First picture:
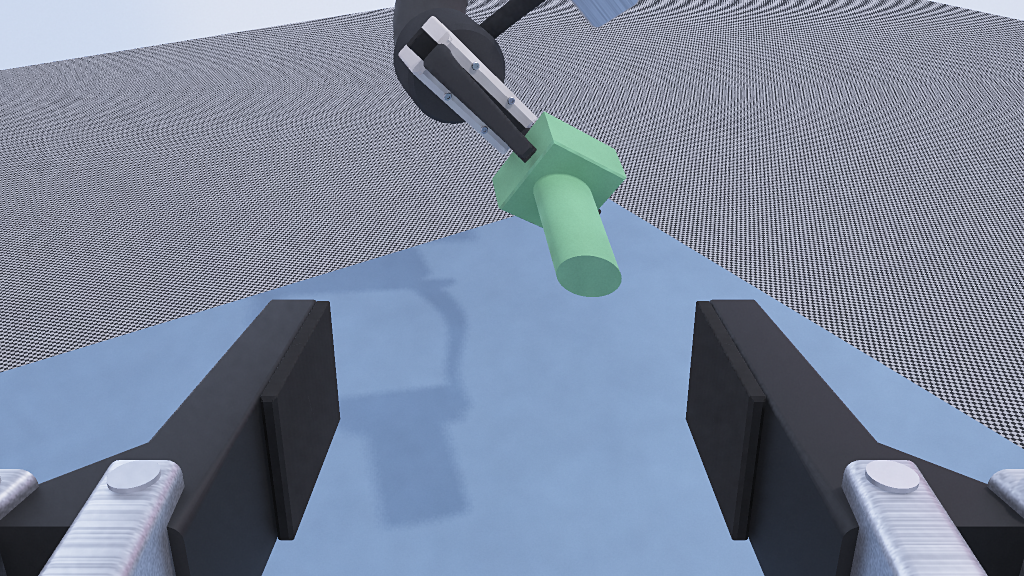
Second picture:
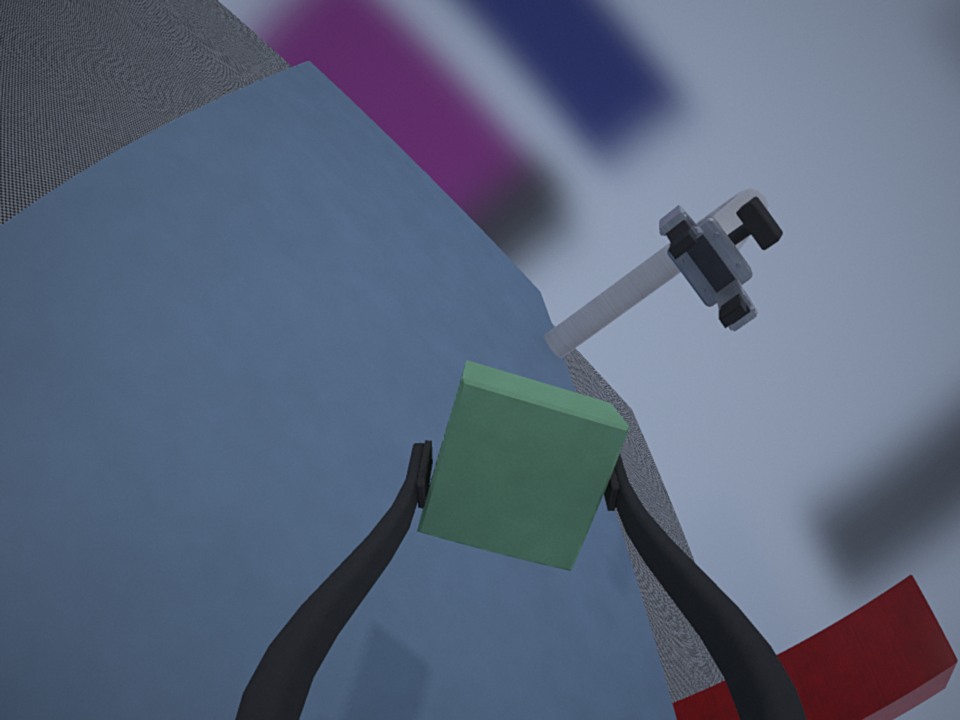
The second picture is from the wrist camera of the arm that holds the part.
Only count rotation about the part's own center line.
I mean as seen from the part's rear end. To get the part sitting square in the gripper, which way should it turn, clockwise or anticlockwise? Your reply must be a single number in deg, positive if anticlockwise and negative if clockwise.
16
